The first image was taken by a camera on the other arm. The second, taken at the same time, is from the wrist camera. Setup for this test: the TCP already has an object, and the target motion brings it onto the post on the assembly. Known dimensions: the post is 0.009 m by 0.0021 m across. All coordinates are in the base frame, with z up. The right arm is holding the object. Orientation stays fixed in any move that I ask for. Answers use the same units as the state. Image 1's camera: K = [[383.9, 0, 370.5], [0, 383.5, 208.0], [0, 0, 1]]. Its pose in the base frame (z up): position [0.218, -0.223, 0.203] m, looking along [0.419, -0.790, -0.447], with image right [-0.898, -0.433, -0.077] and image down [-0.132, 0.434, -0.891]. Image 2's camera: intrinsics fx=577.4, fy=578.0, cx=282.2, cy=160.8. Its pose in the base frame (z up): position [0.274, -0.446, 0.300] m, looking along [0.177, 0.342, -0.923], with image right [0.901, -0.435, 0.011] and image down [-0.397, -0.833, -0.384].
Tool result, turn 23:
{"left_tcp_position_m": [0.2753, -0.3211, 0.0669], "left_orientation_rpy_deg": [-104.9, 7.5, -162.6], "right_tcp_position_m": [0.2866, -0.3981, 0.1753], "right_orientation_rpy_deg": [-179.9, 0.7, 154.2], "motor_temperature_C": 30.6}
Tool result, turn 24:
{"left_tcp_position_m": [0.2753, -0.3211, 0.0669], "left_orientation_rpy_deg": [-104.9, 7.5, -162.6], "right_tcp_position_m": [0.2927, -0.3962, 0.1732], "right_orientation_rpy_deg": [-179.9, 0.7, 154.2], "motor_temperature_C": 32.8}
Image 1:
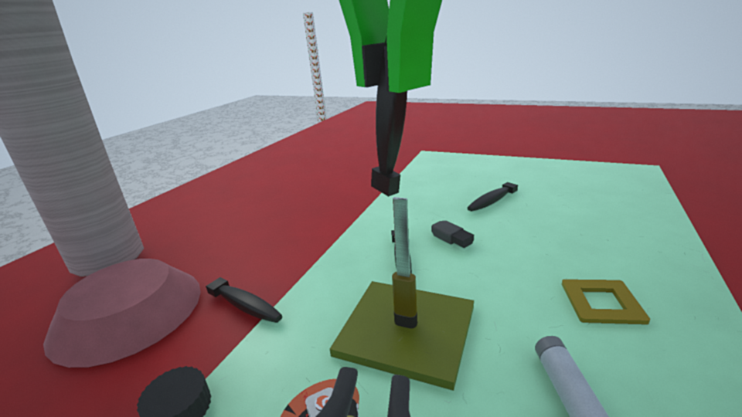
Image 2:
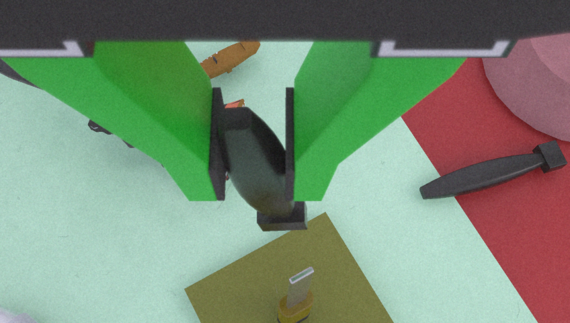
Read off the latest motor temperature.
32.8 C
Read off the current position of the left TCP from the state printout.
[0.2753, -0.3211, 0.0669]
